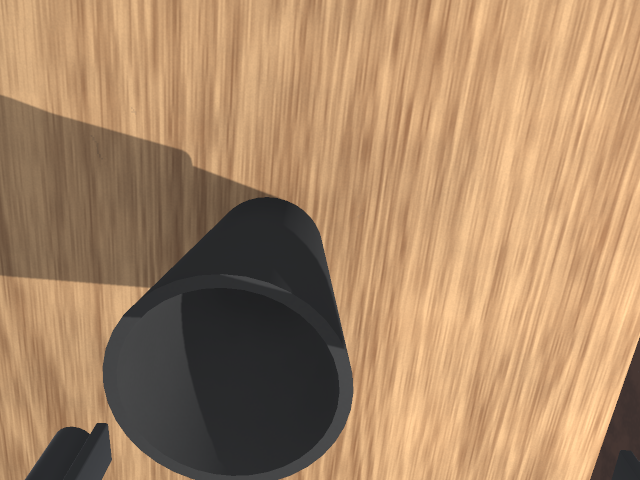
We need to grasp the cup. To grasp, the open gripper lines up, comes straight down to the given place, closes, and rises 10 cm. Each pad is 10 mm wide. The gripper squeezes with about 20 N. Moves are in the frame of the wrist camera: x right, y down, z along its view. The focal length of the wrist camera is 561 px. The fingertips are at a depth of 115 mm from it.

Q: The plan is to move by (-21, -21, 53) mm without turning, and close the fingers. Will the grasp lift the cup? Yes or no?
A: Yes
